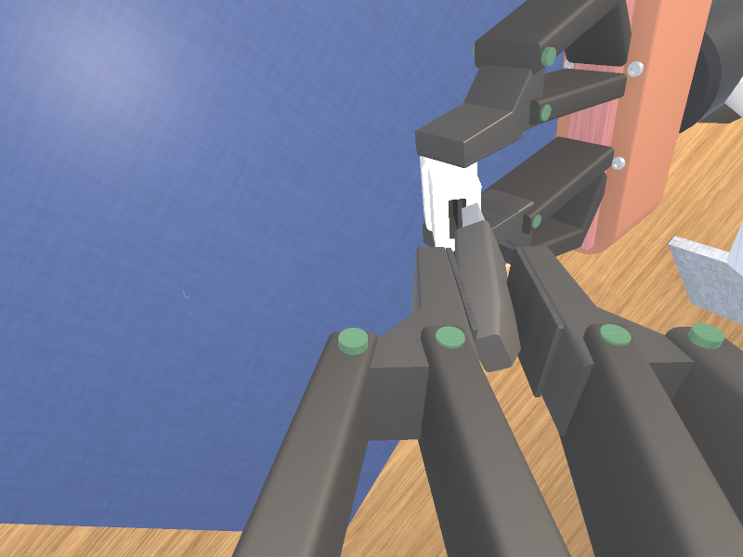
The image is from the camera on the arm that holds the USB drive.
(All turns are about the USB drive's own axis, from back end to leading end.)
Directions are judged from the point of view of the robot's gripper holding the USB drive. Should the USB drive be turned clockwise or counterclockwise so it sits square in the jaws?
clockwise

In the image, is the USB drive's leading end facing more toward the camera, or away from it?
away

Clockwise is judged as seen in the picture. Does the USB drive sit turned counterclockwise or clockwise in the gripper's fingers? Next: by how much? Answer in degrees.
counterclockwise, 28°

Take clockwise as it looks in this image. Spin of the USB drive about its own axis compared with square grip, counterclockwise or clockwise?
counterclockwise
